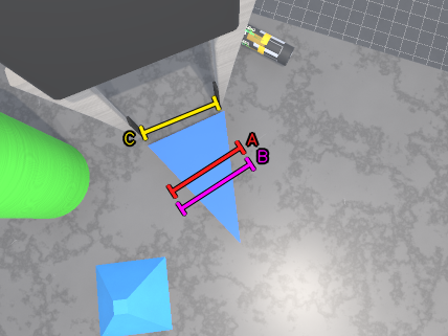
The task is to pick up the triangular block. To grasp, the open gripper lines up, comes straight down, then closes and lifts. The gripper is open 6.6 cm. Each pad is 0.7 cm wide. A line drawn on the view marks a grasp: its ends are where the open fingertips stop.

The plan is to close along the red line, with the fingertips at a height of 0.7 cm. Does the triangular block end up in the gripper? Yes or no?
Yes
